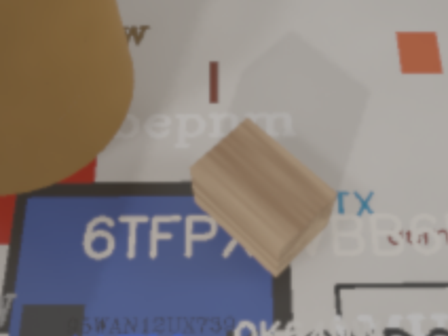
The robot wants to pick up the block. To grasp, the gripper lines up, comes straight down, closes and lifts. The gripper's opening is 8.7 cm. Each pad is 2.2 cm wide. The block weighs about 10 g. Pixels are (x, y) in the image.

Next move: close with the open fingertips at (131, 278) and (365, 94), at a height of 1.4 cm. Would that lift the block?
Yes.
